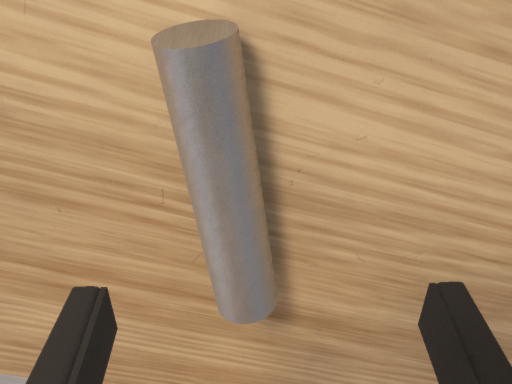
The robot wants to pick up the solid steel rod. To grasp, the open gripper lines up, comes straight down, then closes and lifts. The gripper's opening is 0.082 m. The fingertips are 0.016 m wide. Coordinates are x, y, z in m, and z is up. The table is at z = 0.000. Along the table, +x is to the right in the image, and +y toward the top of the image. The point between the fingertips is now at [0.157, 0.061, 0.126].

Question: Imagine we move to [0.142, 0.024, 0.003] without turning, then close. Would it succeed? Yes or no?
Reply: Yes
